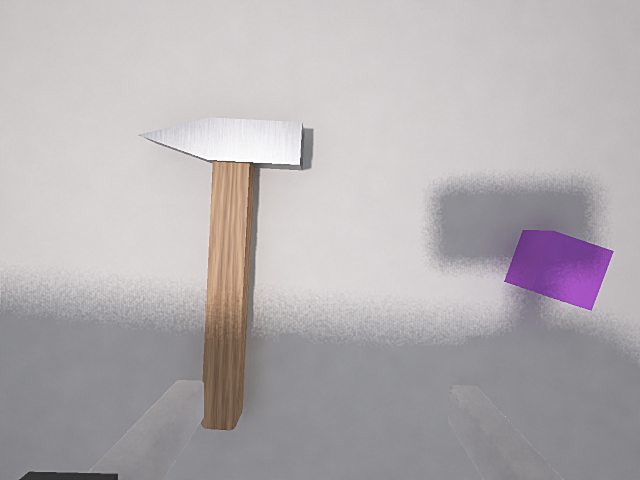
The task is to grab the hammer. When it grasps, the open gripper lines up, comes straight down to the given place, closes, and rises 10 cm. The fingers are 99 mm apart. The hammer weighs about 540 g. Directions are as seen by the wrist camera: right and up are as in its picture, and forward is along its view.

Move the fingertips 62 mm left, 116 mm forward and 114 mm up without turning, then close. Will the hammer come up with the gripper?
Yes.

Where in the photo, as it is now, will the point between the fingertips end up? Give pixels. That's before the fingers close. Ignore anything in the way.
(233, 169)

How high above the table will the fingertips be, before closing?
10 mm
